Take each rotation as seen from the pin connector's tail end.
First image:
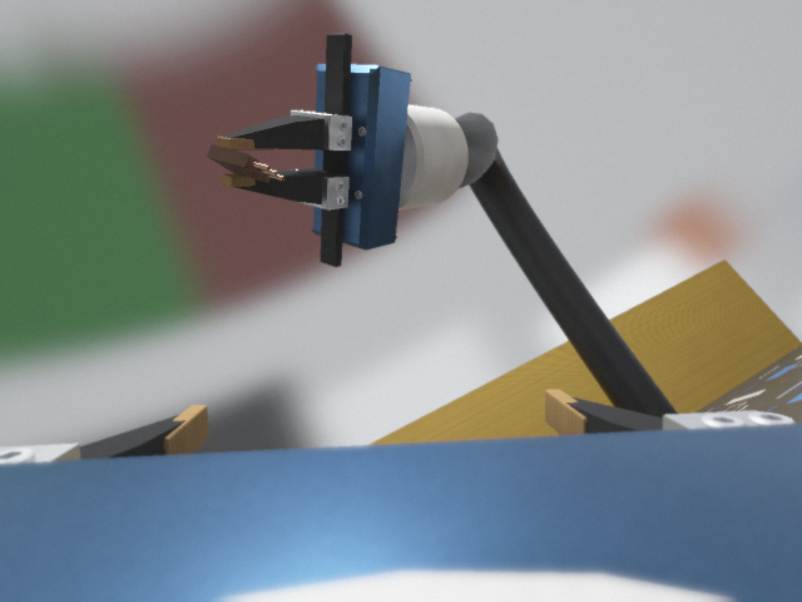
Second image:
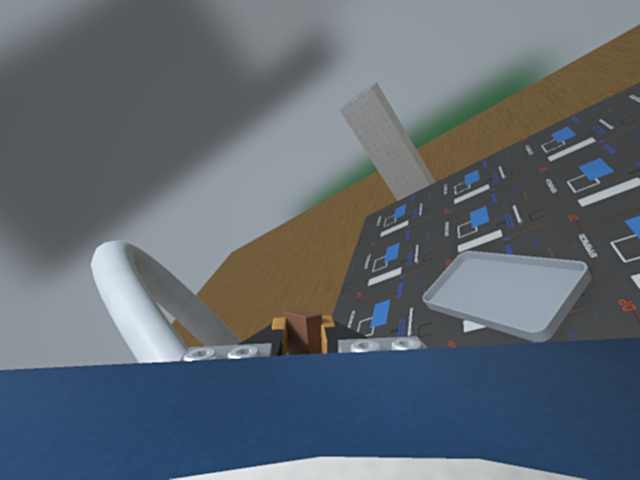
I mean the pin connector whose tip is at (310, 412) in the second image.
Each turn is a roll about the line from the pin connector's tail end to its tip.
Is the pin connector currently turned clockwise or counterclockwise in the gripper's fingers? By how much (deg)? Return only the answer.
Counterclockwise, 29 deg

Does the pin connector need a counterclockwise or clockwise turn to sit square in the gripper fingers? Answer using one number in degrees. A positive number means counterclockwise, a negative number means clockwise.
-29
